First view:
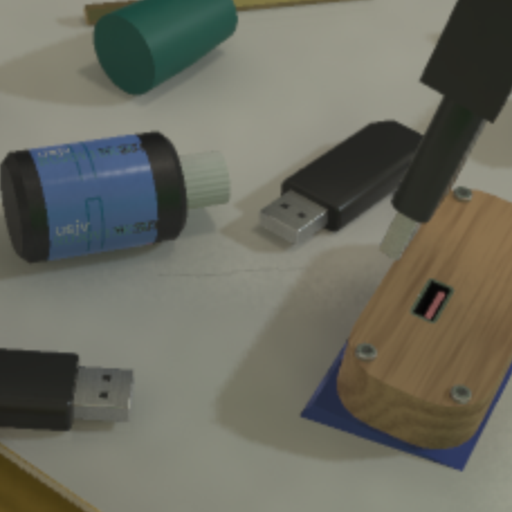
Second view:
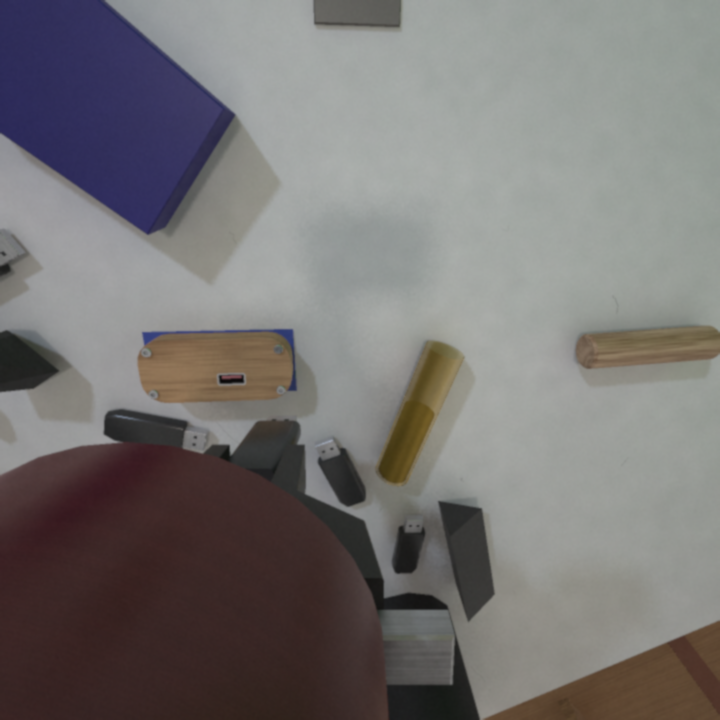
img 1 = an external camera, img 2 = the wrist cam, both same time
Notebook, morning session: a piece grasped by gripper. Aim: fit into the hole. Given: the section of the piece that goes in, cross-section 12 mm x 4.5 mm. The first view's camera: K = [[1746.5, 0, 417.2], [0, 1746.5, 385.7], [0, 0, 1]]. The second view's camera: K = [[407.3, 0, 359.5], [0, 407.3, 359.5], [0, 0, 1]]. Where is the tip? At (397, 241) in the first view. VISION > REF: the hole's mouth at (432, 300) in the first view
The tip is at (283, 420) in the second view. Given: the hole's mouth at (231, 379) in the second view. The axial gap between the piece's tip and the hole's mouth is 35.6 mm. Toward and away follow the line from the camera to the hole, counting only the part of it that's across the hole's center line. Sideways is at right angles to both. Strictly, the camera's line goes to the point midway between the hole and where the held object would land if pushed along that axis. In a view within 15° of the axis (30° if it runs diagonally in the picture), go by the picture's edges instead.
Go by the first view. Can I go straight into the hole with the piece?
Not yet. Tilt the piece's tail end 9° left and 4° toward the camera, pivoting on its tip. Move the piece 10.6 mm right and 27.1 mm away from the camera. Then slide it straight in.
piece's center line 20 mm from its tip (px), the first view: (437, 163)
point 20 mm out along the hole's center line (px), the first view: (454, 233)
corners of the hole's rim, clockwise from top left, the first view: (431, 280), (451, 289), (432, 321), (412, 312)
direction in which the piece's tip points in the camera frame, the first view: [-0.38, 0.67, 0.63]
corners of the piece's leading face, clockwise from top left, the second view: (269, 415), (296, 415), (297, 425), (269, 425)
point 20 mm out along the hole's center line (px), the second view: (222, 394)
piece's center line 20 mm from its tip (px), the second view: (273, 437)
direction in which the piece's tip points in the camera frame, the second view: [0.00, -0.19, 0.98]
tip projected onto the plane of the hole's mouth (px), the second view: (289, 388)
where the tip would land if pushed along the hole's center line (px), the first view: (359, 366)
